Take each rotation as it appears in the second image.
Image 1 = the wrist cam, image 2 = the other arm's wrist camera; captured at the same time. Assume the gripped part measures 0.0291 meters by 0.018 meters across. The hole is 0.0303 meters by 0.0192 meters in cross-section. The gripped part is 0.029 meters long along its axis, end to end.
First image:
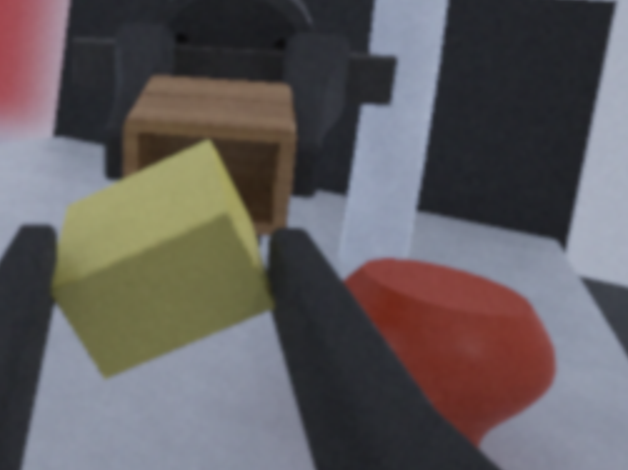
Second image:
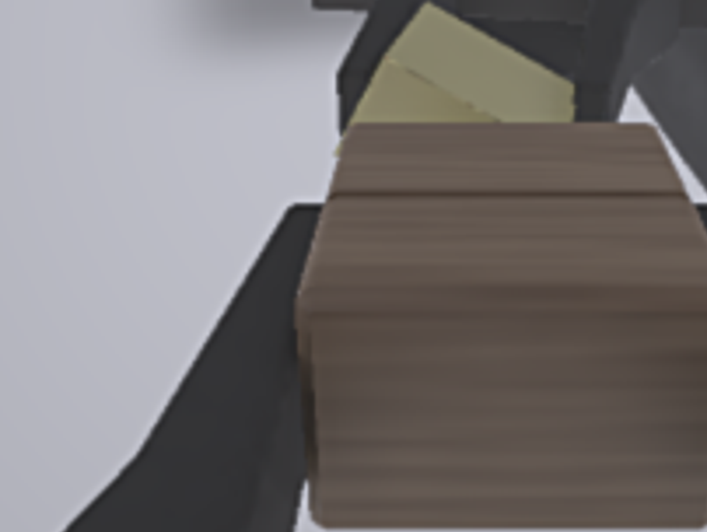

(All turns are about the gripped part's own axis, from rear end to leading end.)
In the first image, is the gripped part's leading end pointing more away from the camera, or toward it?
Away

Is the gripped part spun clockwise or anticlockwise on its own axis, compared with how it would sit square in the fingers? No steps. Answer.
Clockwise

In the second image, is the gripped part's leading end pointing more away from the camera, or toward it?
Toward
